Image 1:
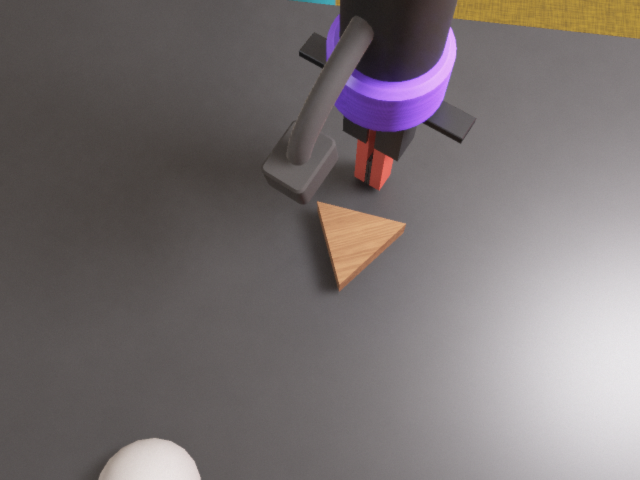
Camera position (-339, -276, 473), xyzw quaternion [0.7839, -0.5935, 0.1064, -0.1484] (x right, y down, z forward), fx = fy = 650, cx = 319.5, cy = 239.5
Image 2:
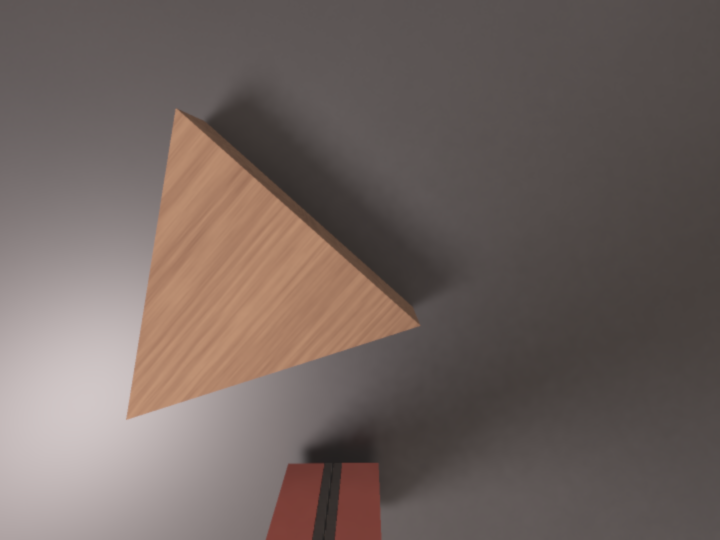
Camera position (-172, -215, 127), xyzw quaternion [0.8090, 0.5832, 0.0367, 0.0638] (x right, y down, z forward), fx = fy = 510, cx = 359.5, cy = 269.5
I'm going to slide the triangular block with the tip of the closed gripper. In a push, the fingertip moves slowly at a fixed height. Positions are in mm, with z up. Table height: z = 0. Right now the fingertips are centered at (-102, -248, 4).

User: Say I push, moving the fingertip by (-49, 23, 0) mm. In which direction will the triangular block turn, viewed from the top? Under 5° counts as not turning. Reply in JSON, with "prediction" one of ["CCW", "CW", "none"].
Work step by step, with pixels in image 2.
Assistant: The push goes from (334, 492) to (359, 289).
In image 2, it goes mostly up.
The center of mass is at (250, 282). Projected to the push's height, it's at (254, 278).
The push's line passes right of the center of mass.
Pushing up, right of the center of mass, turns it counterclockwise.
Answer: {"prediction": "CCW"}
